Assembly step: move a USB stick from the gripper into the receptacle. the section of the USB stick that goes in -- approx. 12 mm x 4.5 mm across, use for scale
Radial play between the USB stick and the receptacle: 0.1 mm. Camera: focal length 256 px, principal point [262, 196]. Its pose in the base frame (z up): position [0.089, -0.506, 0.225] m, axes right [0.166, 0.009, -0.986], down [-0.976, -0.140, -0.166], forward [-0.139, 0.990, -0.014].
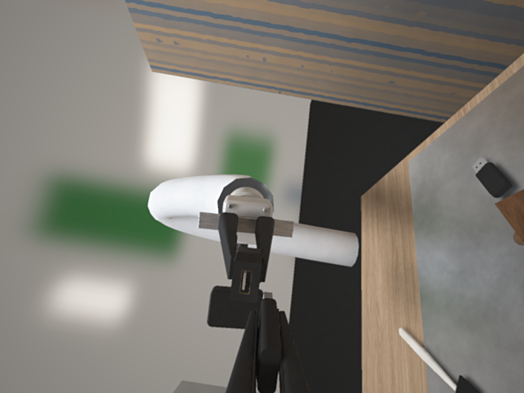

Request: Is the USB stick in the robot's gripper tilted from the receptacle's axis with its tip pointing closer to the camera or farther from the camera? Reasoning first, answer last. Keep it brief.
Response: Tip at [266, 302]
30 mm back along its center line: [267, 341]
If it were straight, that would be at [268, 344]
The difference has a component of 2.5 px closer to the camera
At about 2.27 px/mm, that's 2.5 / 2.27 = 1.1 mm
Its tail end leans asin(1.1 / 30) = 2° that way, so its tip points farther from the camera
=> Farther
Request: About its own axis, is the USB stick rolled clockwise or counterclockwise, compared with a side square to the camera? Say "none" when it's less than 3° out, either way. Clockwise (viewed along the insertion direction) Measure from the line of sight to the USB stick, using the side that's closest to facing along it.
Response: Clockwise
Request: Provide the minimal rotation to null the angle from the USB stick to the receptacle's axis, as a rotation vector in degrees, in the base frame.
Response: [1, 0, -2]
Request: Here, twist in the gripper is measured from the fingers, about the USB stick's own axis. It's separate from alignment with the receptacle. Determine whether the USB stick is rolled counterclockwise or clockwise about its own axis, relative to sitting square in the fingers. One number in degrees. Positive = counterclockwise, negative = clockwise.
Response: -7
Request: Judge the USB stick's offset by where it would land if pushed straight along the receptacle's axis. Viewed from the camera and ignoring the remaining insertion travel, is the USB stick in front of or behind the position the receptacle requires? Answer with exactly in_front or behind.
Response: behind
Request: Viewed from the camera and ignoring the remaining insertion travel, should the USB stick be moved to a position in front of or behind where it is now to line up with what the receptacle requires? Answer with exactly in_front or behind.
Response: in_front
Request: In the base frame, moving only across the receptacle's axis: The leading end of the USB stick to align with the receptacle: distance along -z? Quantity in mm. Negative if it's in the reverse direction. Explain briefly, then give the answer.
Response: Move right ≈ -11.5 mm, along [0.12, 0.01, -0.99]
Move farther from the camera ≈ -9.0 mm, along [-0.99, 0.00, -0.12]
z: -11.5 × -0.99 + -9.0 × -0.12 = 12.5 mm
=> -12.5
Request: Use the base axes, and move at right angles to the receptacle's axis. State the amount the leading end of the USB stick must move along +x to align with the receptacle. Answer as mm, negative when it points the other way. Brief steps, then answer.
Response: Move right ≈ -11.5 mm, along [0.12, 0.01, -0.99]
Move farther from the camera ≈ -9.0 mm, along [-0.99, 0.00, -0.12]
x: -11.5 × 0.12 + -9.0 × -0.99 = 7.5 mm
=> 7.5
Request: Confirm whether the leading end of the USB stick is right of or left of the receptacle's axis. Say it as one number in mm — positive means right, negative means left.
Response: 11.5
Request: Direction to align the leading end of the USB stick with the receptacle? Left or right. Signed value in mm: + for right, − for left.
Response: -11.5
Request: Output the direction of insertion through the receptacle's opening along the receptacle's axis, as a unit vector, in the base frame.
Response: [0.00, 1.00, 0.01]
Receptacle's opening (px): [245, 282]
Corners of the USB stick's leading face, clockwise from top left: [263, 291], [272, 292], [269, 314], [261, 313]
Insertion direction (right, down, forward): [0.00, -0.14, 0.99]
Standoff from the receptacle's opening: 3.7 mm
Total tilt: 2°
